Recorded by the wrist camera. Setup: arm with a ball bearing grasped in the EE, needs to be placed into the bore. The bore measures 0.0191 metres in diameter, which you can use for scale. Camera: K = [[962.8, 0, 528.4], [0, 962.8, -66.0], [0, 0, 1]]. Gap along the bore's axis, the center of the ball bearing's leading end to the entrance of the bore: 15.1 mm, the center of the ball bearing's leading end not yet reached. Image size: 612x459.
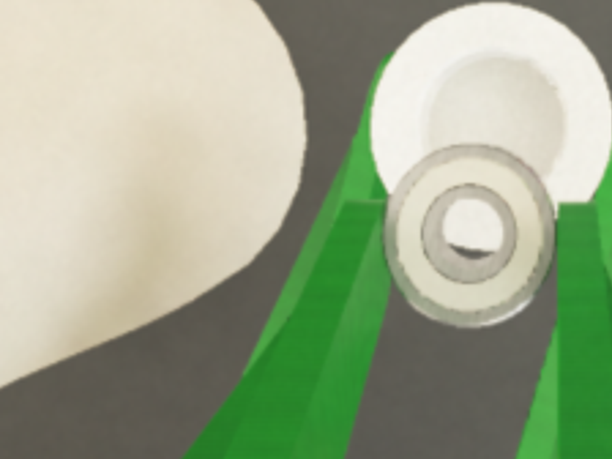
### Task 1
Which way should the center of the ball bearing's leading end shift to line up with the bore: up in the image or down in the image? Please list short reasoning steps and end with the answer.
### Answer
Leading end at (475, 226), bore at (491, 122)
Gap along the axis ≈ 15.1 mm
Pushed straight in, it lands at (488, 221)
Its miss has a component of 98.7 px down in the image
Scale that way ≈ 8.0 px/mm
Offset = 98.7 / 8.0 = 12.3 mm
Answer: up

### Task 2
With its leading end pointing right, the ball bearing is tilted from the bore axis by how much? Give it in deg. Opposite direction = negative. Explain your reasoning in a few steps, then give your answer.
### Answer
Leading end at (475, 226)
10 mm back along its center line: (467, 235)
If it were straight, that would be at (464, 230)
The difference has a component of 3.0 px right
At about 9.77 px/mm, that's 3.0 / 9.77 = 0.3 mm
Its back end leans asin(0.3 / 10) = 2° that way, so its leading end points left
Answer: -2
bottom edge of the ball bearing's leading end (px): (474, 313)
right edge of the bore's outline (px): (564, 122)
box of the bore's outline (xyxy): [418, 50, 564, 198]
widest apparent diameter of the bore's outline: 149 px
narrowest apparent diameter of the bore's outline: 144 px
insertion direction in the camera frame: [0.05, 0.25, 0.97]
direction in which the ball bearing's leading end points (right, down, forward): [0.02, 0.21, 0.98]
